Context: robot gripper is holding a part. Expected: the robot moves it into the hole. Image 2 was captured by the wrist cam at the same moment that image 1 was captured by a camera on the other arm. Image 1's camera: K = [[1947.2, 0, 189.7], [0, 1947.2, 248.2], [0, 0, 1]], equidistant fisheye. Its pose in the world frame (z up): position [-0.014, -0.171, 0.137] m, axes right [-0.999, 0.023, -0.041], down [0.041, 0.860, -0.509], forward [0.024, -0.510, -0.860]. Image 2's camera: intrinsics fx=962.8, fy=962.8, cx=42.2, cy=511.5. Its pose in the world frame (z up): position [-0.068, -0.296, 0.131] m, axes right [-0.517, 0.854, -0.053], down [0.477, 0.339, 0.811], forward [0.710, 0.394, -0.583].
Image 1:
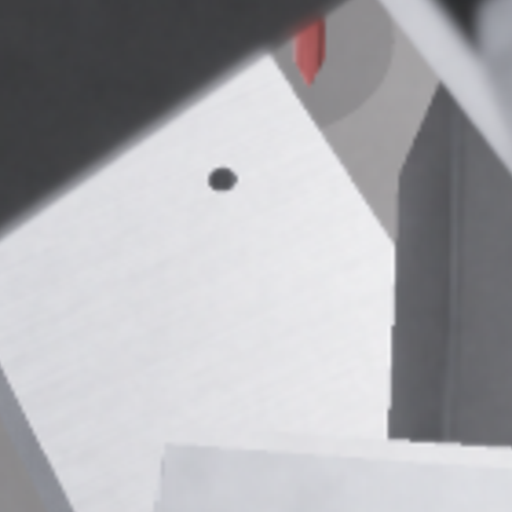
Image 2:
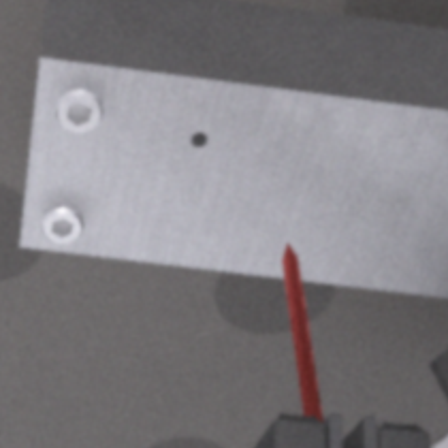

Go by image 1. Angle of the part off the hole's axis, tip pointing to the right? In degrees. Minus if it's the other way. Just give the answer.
0.0

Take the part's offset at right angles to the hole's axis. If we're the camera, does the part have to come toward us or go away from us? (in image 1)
away from us

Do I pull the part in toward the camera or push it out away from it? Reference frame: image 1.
Push it out away from the camera, 6.9 mm.

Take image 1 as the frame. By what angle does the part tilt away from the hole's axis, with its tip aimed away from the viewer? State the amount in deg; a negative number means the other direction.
0.0
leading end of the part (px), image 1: (308, 84)
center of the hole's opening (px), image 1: (222, 179)
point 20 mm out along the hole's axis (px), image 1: (213, 8)
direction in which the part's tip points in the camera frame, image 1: [0.04, 0.51, 0.86]
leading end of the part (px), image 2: (287, 243)
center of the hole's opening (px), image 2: (199, 140)
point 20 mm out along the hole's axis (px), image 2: (206, 241)
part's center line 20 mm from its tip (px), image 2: (306, 372)
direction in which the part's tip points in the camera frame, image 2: [0.05, -0.81, 0.58]
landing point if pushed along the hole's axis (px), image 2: (271, 134)
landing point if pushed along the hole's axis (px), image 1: (305, 262)

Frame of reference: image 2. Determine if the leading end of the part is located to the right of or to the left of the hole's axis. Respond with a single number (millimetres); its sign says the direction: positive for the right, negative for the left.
+8.9

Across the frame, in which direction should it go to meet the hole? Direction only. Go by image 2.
left
